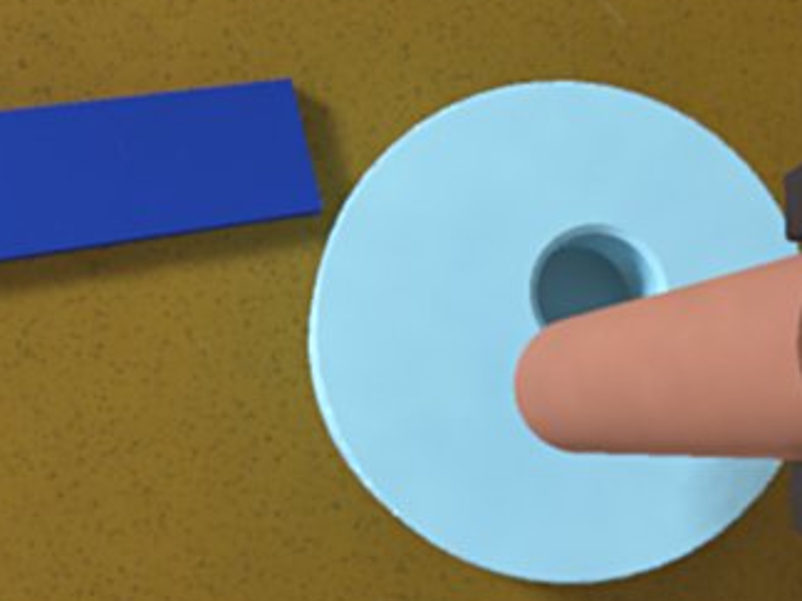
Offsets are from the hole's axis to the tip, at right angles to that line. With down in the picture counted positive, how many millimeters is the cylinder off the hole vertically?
23 mm

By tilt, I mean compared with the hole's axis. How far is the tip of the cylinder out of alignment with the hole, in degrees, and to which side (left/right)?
5.5 degrees, left

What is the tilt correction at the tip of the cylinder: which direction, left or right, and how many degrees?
Right, 5.5°

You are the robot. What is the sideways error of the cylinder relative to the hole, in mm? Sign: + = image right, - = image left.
-10 mm
